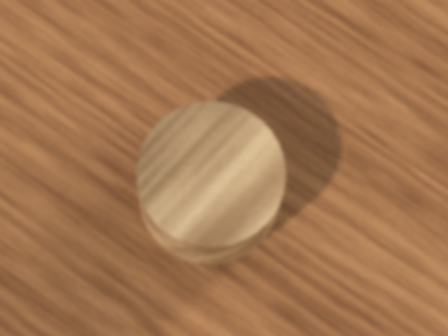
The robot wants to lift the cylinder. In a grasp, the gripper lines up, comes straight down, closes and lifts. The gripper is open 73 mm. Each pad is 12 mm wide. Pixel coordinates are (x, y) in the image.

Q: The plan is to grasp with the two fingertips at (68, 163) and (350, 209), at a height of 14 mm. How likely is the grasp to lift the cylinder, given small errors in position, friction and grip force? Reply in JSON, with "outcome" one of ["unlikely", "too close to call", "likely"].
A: {"outcome": "likely"}
